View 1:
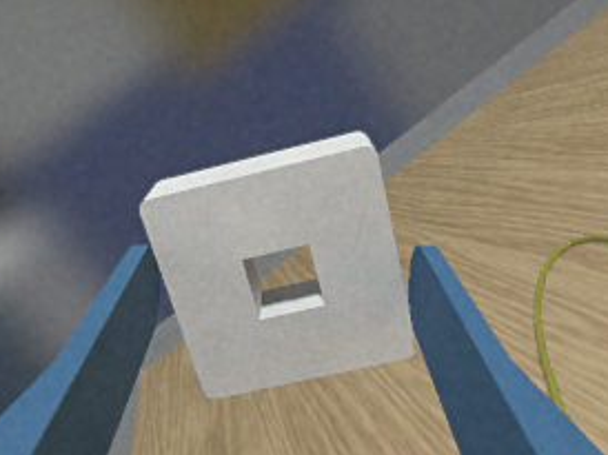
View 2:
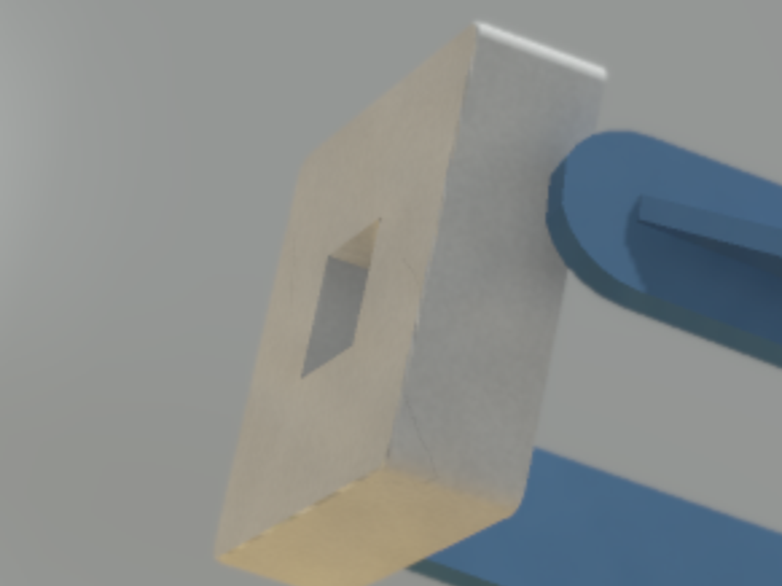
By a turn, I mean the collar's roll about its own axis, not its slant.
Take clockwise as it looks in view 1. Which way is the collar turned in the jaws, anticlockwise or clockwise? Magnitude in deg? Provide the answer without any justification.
anticlockwise, 14°
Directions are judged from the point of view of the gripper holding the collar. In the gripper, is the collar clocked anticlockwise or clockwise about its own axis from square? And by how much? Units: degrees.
anticlockwise, 14°
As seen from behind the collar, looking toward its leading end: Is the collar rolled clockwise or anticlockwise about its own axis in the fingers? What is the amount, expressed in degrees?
anticlockwise, 14°
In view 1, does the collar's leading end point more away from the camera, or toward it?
away
